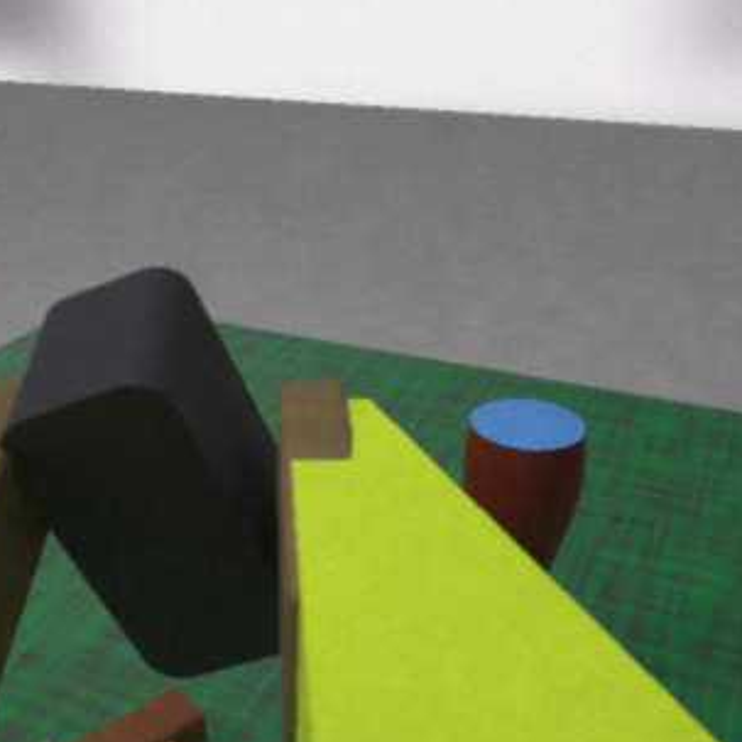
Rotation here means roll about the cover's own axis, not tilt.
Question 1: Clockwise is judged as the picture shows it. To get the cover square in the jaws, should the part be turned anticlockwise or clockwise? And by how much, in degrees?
Clockwise, 23 degrees
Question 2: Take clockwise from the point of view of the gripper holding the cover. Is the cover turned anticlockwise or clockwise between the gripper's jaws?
Anticlockwise
